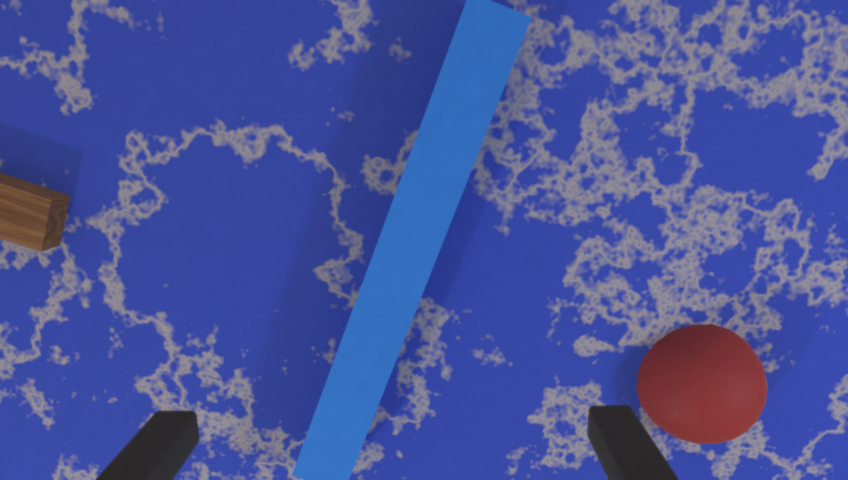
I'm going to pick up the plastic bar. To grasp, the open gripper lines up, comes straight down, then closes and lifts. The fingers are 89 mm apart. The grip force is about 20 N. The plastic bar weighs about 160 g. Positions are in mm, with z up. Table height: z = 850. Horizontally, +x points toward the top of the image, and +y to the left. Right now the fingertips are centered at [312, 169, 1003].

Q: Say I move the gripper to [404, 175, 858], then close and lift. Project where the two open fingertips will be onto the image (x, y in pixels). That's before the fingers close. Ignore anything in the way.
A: [296, 57] and [499, 52]

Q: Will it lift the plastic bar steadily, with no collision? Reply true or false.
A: false

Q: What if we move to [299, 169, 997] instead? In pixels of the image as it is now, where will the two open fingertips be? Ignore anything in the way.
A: [213, 456] and [577, 452]

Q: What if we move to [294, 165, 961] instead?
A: [270, 403] and [559, 399]
